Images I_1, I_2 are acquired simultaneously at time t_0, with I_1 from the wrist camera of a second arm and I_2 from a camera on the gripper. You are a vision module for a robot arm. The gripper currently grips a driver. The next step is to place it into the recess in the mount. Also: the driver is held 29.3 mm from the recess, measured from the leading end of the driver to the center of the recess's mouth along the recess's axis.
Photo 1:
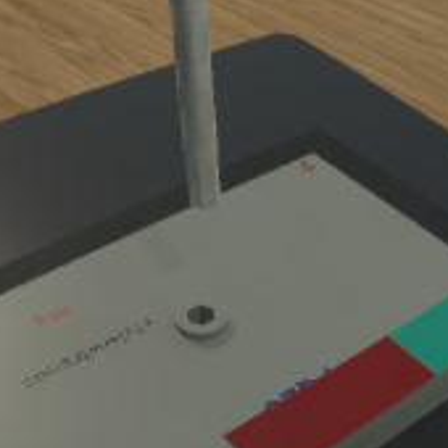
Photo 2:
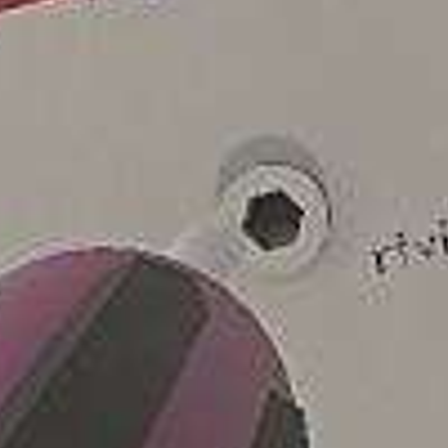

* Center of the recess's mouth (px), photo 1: (200, 315)
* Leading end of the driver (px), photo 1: (205, 202)
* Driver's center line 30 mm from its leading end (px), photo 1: (191, 46)
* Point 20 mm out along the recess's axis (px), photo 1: (197, 235)
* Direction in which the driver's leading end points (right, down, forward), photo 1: [0.01, 0.75, 0.66]
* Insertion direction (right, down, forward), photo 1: [-0.05, 0.76, 0.65]
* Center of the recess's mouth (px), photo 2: (272, 220)
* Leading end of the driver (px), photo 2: (215, 240)
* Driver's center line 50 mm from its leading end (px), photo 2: (128, 394)
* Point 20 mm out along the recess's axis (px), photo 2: (240, 257)
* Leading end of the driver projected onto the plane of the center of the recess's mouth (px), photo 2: (265, 188)
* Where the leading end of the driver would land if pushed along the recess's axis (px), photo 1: (209, 324)

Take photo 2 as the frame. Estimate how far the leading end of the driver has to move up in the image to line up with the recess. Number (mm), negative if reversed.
-2.9

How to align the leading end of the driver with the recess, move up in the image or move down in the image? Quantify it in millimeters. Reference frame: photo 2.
Down, 2.9 mm

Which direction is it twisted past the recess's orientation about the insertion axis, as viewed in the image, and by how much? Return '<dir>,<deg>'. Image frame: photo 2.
clockwise,14.6

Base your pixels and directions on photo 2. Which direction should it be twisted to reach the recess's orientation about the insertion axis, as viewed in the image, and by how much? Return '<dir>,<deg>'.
counterclockwise,14.6

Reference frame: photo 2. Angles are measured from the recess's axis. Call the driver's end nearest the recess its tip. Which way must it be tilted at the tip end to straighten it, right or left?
right

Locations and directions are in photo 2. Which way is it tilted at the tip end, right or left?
left

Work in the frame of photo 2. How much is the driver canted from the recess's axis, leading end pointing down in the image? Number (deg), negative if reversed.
-1.2

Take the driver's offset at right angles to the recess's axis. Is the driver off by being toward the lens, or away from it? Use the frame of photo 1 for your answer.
Toward the lens, 2.6 mm.

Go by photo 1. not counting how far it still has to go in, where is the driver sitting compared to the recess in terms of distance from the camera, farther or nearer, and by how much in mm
nearer, 2.6 mm
